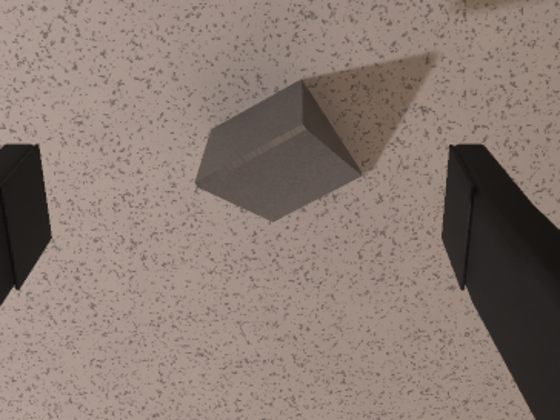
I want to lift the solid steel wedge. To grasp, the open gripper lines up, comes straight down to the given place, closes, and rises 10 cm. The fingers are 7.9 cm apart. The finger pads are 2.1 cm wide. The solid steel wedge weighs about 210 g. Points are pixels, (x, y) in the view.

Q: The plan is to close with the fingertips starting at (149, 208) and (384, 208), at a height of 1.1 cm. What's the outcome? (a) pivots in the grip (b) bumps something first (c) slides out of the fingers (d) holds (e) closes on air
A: c
